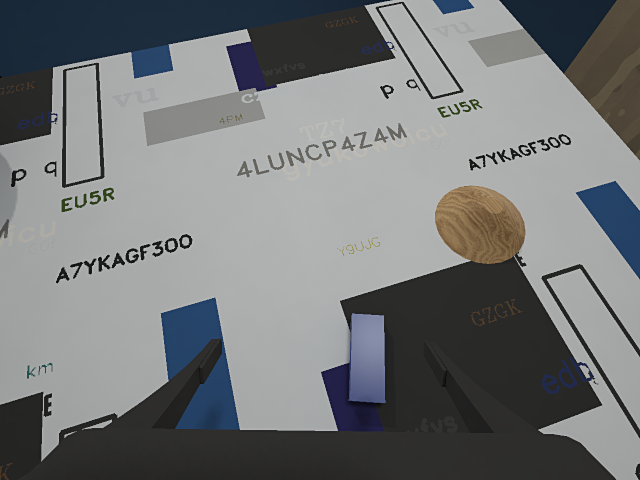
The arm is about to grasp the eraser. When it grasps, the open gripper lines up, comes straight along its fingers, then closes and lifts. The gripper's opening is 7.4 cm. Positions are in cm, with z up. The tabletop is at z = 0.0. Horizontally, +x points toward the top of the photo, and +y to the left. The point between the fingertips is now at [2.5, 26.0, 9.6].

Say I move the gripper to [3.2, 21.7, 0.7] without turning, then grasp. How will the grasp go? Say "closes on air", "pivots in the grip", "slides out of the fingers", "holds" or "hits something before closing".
holds

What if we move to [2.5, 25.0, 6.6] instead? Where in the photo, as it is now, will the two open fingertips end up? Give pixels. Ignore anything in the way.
[261, 356] and [427, 358]

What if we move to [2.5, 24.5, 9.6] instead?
[262, 345] and [464, 347]

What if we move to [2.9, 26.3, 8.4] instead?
[223, 338] and [405, 340]

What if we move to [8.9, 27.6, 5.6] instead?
[225, 236] and [359, 237]
